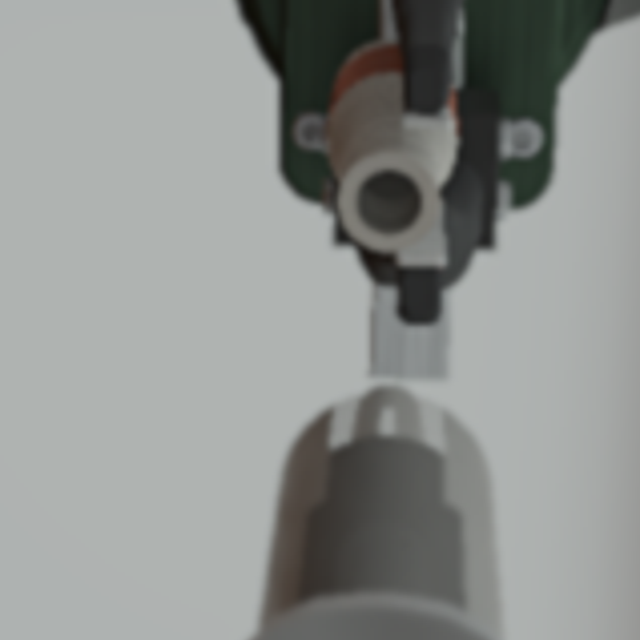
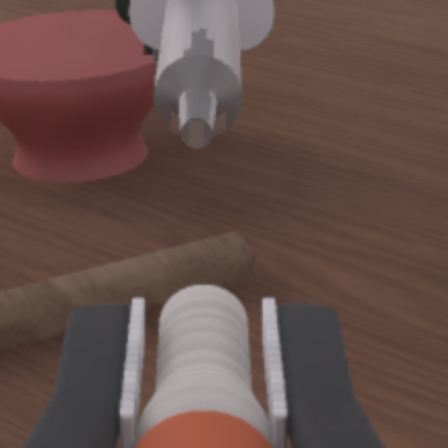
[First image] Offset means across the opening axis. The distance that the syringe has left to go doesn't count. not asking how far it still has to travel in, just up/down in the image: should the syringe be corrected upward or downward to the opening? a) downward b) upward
b
